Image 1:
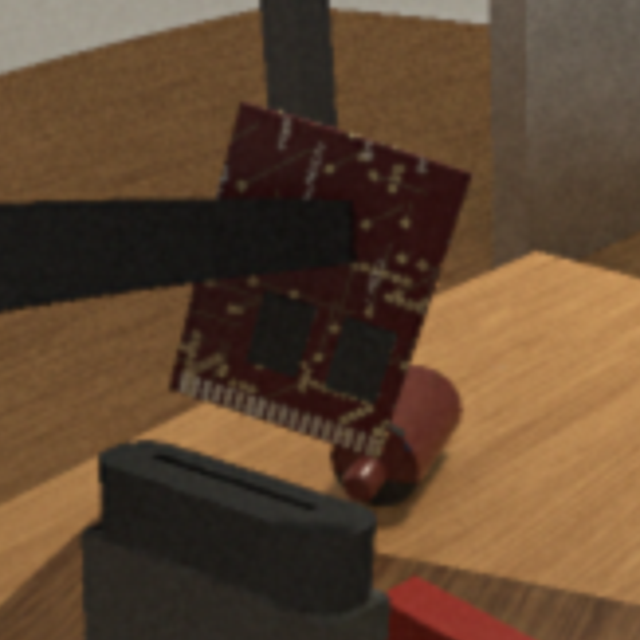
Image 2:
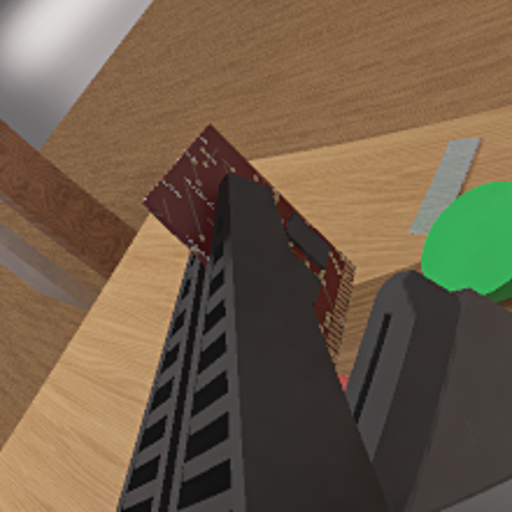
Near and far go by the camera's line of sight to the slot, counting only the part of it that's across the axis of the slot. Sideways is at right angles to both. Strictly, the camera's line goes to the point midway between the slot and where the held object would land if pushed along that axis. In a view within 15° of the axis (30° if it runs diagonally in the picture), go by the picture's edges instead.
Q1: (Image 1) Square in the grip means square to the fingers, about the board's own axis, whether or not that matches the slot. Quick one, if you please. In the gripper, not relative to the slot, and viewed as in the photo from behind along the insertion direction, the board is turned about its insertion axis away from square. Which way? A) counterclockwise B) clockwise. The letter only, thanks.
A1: A
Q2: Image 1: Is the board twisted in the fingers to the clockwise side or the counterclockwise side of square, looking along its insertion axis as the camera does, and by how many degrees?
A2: the counterclockwise side, 7.4 degrees
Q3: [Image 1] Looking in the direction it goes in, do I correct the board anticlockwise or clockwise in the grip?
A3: clockwise
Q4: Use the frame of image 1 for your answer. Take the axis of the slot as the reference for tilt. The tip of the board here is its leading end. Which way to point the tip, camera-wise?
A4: Toward the camera.
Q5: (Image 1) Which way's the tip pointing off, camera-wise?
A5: Away from the camera.
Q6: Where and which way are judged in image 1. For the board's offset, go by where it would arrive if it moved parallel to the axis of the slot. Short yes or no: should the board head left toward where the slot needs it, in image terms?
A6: Yes
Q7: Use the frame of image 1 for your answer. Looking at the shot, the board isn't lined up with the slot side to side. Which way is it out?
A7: Right
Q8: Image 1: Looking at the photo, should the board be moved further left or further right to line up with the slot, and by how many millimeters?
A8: Further left, 7.3 mm
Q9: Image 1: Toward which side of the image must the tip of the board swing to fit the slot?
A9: Right
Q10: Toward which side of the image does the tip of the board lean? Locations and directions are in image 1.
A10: Left
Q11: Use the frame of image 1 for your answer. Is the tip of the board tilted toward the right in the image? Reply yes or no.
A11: no
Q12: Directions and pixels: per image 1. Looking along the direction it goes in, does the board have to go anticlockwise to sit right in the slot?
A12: No
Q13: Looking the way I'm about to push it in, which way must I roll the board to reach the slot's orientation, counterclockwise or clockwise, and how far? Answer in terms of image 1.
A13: Clockwise, 27.2°.
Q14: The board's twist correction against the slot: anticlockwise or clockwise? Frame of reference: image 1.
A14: The twist correction is clockwise.
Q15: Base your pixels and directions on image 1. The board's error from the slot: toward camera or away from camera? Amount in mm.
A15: Toward camera, 10.2 mm.
